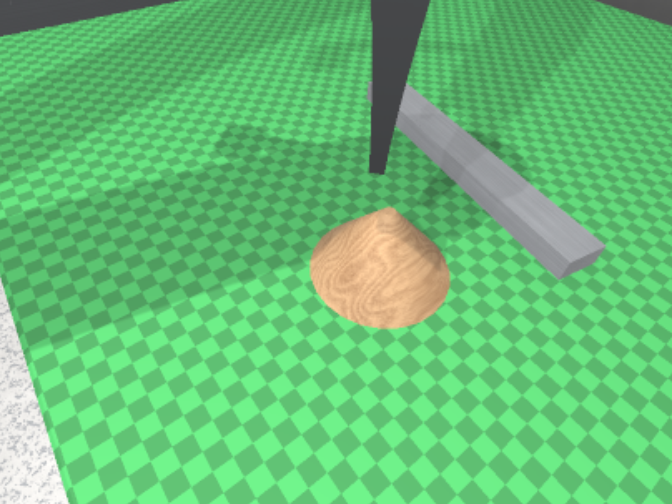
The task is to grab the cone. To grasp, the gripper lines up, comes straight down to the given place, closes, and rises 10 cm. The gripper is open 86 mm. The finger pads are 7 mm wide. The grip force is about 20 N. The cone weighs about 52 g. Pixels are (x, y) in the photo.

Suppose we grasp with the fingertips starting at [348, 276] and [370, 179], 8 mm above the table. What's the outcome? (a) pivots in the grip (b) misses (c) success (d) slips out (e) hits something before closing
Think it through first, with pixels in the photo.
Way in: a finger hits the cone at [355, 260].
Answer: e
